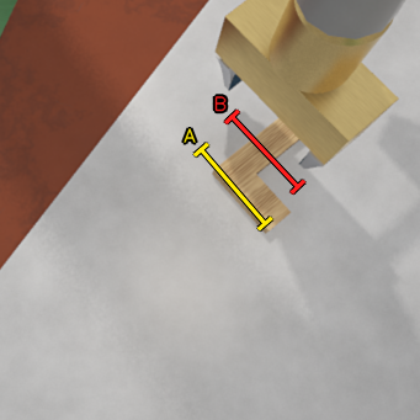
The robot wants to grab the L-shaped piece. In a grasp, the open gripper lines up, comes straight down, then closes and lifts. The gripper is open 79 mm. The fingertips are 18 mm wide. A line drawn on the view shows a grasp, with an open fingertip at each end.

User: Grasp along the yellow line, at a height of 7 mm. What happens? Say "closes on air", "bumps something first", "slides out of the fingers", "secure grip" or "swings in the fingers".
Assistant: bumps something first
